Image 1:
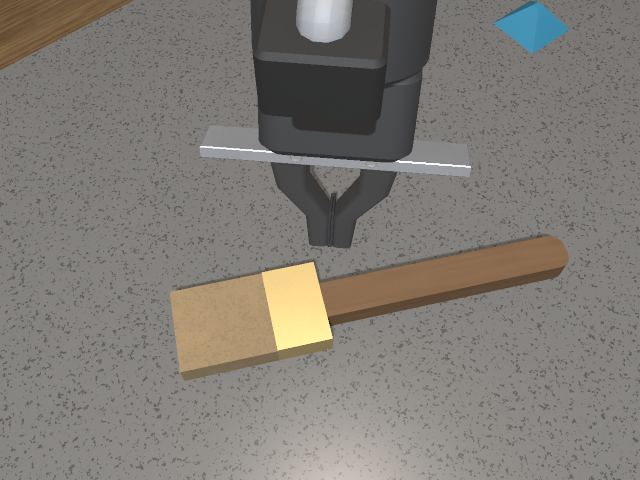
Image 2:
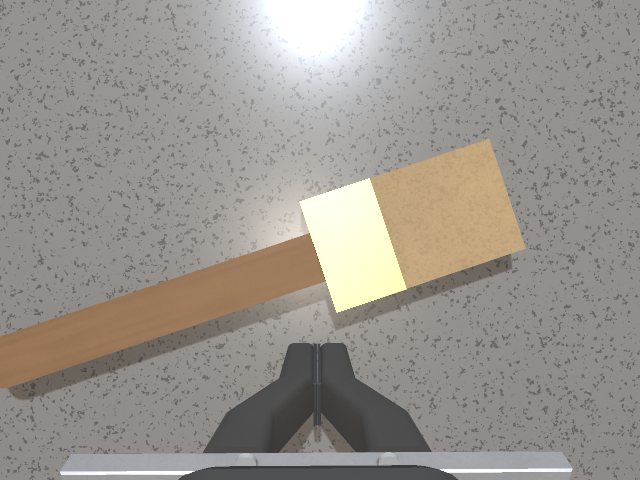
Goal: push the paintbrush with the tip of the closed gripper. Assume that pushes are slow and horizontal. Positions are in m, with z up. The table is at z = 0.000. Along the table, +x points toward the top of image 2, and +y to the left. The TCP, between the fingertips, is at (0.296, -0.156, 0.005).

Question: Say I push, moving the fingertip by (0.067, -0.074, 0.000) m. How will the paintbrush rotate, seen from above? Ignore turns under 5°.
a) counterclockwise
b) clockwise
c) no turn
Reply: a

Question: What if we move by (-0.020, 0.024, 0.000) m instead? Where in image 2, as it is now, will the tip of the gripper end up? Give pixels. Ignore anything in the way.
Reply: (253, 417)

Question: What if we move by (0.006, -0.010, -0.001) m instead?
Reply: (344, 346)
